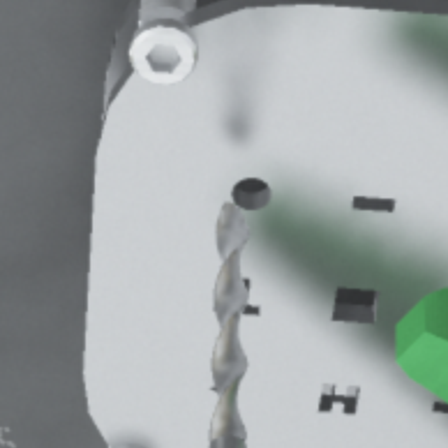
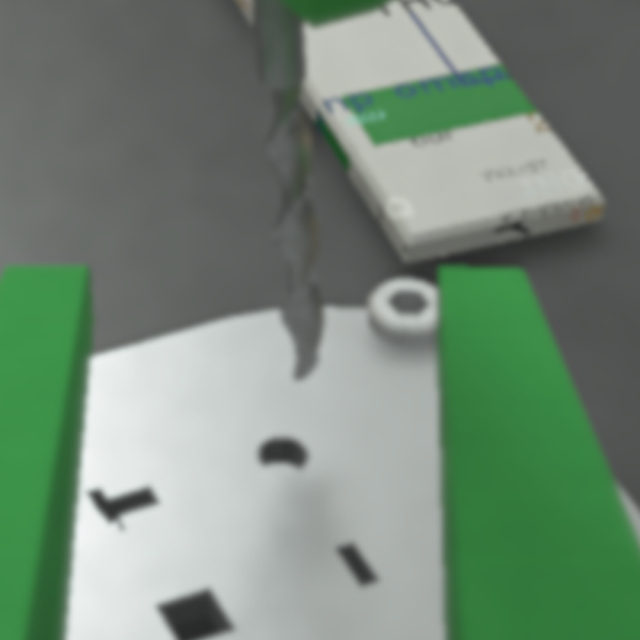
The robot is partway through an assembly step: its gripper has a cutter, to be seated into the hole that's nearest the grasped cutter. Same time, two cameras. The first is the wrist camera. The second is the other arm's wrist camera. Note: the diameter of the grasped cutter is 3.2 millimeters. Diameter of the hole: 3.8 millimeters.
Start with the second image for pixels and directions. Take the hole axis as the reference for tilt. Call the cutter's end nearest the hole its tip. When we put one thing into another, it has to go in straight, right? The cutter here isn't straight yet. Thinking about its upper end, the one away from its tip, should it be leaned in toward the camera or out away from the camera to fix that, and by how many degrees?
Out away from the camera, 4.6 degrees.

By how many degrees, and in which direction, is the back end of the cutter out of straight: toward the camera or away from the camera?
4.6°, toward the camera

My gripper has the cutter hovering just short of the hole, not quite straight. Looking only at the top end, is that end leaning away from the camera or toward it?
Toward the camera.

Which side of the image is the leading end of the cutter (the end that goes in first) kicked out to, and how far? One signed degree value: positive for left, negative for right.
-6.0°

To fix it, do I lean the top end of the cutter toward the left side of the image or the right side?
Right side

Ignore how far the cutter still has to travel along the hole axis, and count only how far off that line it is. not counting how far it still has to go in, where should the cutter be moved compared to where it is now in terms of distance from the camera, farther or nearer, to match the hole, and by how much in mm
nearer, 2.7 mm

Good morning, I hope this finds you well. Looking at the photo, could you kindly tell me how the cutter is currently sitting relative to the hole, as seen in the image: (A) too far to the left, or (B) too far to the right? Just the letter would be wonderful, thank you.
B

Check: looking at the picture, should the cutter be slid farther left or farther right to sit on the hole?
Farther left

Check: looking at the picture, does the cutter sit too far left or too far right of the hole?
Too far right
